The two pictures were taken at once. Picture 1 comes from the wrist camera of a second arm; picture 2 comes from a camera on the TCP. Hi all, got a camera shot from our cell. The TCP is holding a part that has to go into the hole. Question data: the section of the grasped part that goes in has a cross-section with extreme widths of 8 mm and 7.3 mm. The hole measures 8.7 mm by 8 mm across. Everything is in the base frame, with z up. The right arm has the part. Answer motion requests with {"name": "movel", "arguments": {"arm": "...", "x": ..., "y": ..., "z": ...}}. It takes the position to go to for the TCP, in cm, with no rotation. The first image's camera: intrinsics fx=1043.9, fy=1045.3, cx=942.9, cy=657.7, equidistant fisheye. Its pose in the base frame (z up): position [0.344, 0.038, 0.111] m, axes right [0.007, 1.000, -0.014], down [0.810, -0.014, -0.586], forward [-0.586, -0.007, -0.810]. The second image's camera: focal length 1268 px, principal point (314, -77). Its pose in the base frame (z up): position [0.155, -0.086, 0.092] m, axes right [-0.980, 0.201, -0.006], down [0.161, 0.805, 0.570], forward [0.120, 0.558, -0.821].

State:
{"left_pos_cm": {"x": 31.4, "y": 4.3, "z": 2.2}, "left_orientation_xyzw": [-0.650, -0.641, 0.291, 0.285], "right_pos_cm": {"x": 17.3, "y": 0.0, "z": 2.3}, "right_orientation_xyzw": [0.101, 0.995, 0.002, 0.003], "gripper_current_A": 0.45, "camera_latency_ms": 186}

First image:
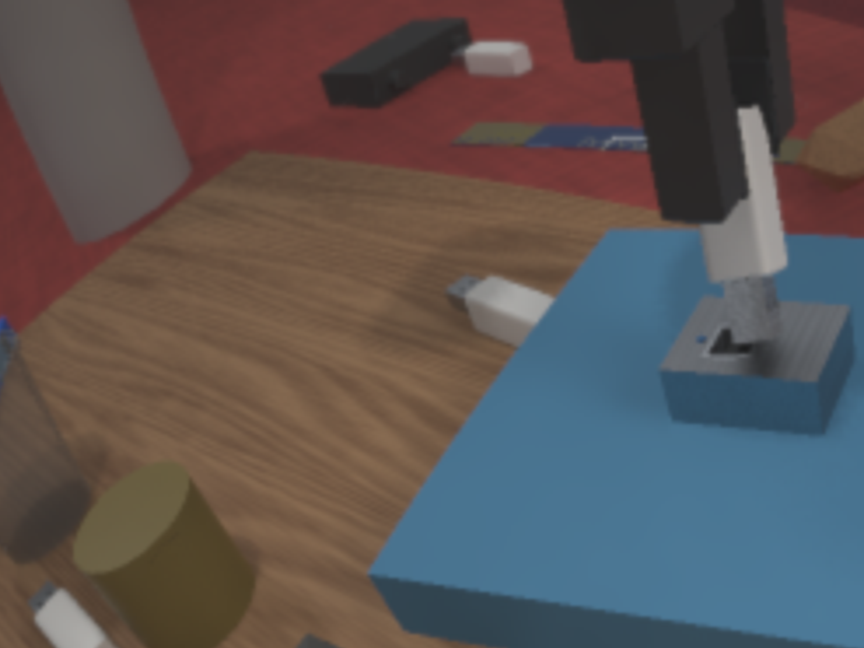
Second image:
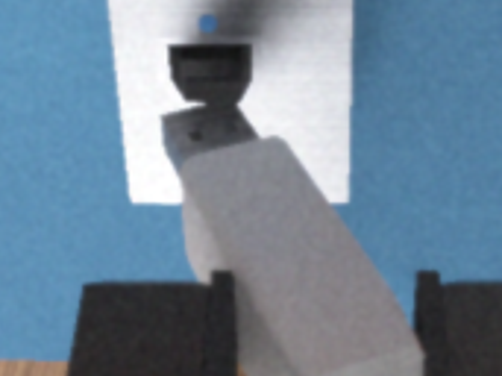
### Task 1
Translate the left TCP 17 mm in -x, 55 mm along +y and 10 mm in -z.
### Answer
{"name": "movel", "arguments": {"arm": "left", "x": 29.7, "y": 9.8, "z": 1.2}}
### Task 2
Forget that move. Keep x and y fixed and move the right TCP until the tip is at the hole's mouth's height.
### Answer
{"name": "movel", "arguments": {"arm": "right", "x": 17.3, "y": 0.0, "z": 2.0}}
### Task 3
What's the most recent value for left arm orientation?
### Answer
[-0.650, -0.641, 0.291, 0.285]
